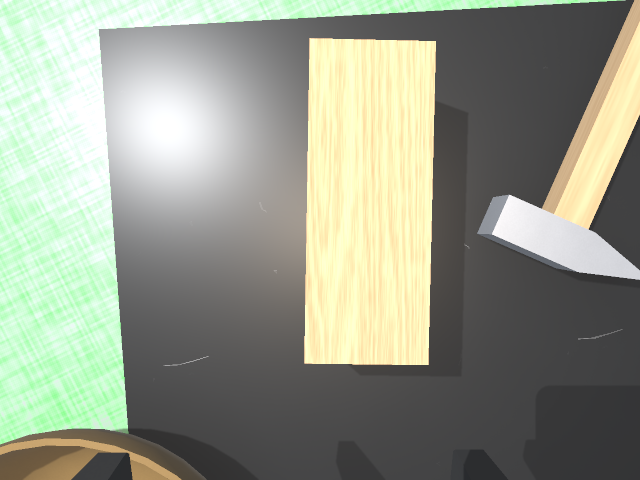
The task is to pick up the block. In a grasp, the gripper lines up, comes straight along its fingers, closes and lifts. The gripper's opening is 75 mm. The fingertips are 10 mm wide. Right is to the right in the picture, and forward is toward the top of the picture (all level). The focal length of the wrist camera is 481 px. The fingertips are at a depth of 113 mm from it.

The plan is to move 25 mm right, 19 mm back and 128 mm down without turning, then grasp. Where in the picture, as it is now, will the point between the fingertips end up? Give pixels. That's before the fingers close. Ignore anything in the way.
(353, 376)

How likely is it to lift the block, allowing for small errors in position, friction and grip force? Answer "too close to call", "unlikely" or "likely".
unlikely

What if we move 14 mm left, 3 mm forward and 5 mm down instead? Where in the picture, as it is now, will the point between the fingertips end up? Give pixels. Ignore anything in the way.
(237, 446)

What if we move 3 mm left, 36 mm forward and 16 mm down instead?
(284, 303)
